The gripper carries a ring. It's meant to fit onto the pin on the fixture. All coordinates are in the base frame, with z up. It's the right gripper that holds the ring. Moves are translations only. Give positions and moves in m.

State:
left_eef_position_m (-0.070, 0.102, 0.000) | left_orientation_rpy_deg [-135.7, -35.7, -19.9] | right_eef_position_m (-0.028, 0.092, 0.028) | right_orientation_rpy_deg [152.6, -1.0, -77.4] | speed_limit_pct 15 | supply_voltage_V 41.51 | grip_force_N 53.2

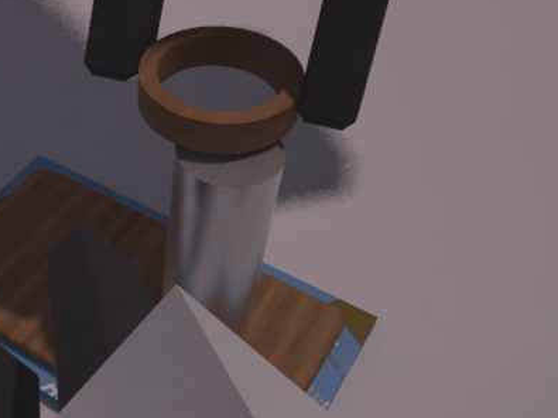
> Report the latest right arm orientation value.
[152.6, -1.0, -77.4]
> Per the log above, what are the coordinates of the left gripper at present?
(-0.070, 0.102, 0.000)
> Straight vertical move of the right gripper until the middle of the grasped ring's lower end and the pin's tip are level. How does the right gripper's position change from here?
(0.000, 0.000, -0.001)
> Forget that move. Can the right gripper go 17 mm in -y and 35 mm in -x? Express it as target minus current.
(-0.035, -0.017, 0.000)
